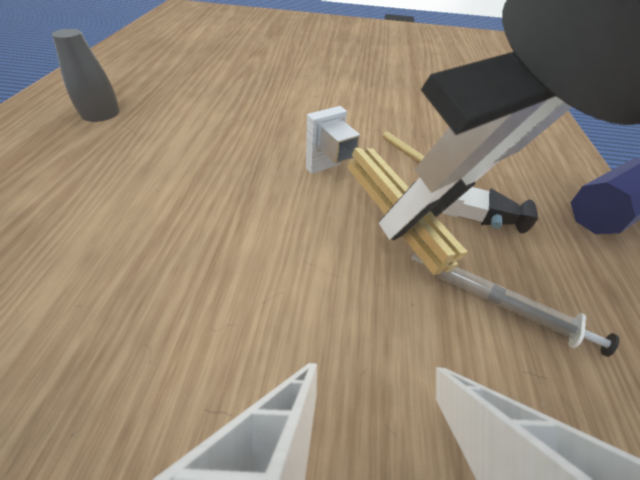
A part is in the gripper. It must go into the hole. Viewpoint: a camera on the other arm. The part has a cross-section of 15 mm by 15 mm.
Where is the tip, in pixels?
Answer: [359, 157]

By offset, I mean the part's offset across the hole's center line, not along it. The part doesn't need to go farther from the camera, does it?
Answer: No, it doesn't.

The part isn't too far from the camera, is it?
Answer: Yes, it is.

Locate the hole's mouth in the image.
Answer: [347, 149]

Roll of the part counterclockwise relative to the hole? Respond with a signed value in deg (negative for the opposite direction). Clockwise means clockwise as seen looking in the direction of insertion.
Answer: -14.3

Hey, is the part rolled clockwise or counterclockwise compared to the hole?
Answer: Clockwise

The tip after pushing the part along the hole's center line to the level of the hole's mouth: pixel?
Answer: [352, 151]

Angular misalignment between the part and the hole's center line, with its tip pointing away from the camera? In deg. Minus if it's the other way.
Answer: +3.1

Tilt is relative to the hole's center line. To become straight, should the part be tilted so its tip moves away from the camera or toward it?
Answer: It should be tilted so its tip moves toward the camera.

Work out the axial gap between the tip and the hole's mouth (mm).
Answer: 8.2

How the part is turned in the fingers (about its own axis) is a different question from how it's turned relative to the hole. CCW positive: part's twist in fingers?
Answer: -14.1°

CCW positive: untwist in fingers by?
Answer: +14.1°

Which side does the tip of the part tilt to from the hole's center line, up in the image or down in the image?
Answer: Up

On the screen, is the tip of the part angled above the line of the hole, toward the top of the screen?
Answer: Yes

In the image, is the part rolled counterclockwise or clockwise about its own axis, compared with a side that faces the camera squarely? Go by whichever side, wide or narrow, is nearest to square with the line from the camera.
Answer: Counterclockwise

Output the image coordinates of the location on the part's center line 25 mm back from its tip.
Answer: [379, 180]

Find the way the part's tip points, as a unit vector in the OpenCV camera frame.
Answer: [-0.42, -0.70, 0.58]
